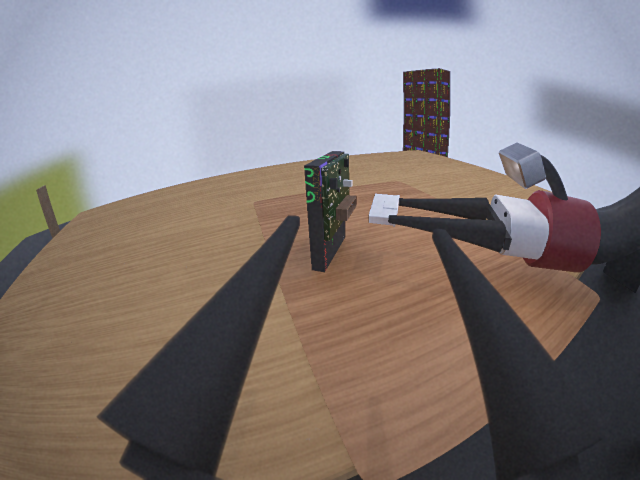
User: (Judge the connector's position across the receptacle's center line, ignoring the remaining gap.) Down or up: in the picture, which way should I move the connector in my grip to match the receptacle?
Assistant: down
